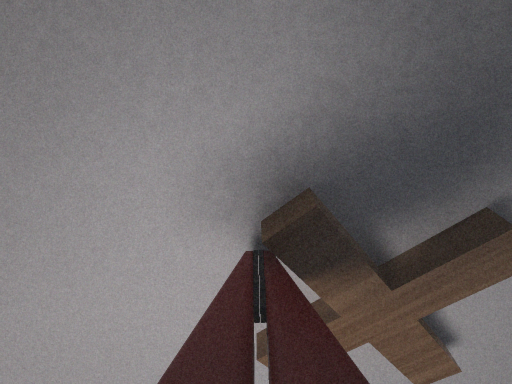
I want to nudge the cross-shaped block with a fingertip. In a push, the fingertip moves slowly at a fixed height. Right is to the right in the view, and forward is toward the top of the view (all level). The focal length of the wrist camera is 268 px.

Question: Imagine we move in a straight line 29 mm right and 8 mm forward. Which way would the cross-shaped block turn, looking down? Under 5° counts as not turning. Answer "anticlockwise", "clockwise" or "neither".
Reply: clockwise

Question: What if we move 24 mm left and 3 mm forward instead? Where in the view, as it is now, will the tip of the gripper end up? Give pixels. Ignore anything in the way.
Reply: (202, 251)

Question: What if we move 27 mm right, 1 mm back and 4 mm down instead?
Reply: (316, 251)

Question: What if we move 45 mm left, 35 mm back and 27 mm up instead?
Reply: (151, 367)
